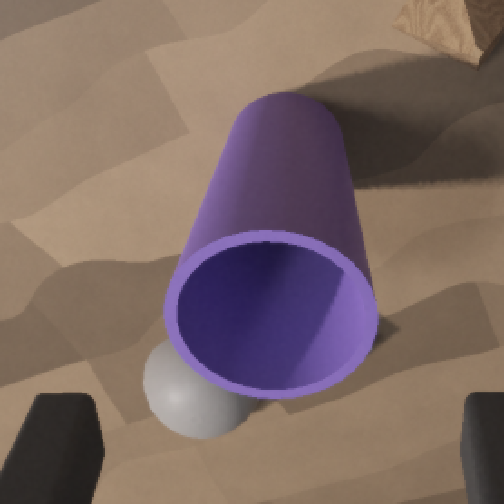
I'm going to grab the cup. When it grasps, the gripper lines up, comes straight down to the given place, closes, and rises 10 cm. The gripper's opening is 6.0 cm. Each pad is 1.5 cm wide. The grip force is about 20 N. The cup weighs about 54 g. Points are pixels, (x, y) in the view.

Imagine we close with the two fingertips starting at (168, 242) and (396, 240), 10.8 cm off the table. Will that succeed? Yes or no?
No
